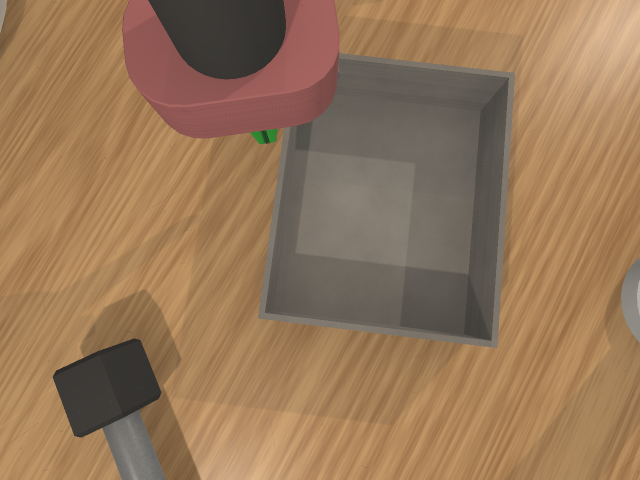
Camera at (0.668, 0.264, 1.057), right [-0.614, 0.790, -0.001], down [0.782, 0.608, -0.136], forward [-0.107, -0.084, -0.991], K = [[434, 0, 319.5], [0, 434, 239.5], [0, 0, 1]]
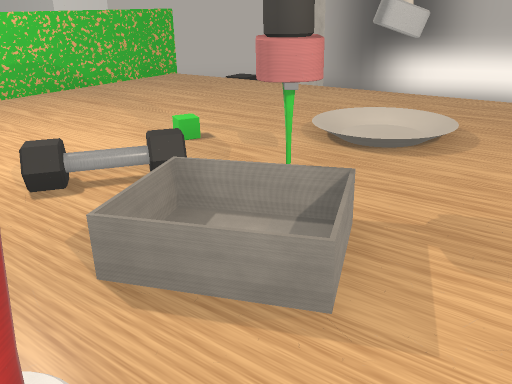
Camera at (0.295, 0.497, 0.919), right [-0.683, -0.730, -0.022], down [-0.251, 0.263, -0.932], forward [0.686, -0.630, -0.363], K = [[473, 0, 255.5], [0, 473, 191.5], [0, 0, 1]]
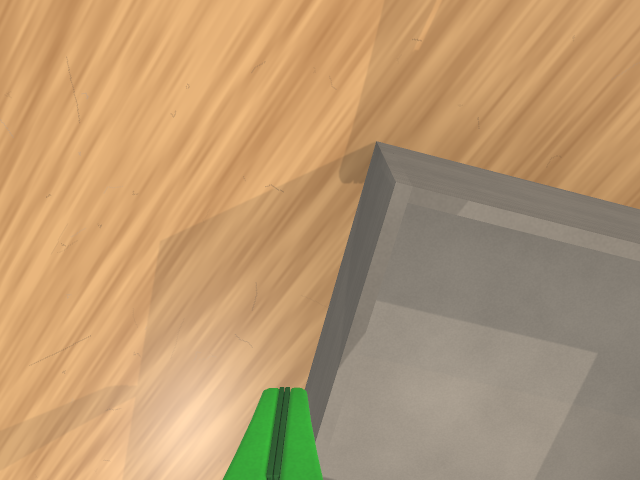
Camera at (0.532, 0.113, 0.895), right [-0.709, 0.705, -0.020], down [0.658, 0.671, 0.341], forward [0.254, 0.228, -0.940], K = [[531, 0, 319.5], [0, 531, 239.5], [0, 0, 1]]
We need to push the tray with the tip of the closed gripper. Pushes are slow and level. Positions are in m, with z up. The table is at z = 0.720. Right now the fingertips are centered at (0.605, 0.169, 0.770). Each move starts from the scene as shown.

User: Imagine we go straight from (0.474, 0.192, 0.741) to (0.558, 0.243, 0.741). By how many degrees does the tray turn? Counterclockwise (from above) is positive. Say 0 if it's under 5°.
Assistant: 0

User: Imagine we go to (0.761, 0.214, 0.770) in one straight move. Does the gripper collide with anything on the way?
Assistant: No

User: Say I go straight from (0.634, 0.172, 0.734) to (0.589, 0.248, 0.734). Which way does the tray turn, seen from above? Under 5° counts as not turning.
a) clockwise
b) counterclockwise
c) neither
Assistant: c

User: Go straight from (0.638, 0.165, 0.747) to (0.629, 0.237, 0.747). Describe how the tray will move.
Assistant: It slides, and turns counterclockwise by about 15° (seen from above).

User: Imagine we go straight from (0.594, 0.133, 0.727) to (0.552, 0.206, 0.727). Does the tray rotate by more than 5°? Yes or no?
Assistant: Yes

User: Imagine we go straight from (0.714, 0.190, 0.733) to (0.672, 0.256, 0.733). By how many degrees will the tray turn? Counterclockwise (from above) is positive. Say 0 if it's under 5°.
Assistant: 14

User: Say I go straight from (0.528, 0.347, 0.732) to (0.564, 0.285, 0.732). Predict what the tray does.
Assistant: It slides along with almost no turn.

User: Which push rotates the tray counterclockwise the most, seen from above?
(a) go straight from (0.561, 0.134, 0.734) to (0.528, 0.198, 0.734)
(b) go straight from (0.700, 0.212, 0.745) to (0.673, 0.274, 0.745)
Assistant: (b)

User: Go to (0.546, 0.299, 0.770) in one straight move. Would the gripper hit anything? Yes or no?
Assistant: Yes

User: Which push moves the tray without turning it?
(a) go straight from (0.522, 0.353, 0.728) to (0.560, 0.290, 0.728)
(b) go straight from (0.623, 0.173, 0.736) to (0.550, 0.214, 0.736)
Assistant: (a)

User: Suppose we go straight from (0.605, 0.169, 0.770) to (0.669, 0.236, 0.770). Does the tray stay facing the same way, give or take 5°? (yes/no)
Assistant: no

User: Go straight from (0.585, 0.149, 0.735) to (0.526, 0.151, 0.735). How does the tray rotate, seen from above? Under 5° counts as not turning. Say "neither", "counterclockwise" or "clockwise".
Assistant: clockwise

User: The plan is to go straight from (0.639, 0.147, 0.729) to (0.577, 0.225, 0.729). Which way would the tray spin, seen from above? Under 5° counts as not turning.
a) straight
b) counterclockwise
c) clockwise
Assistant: c
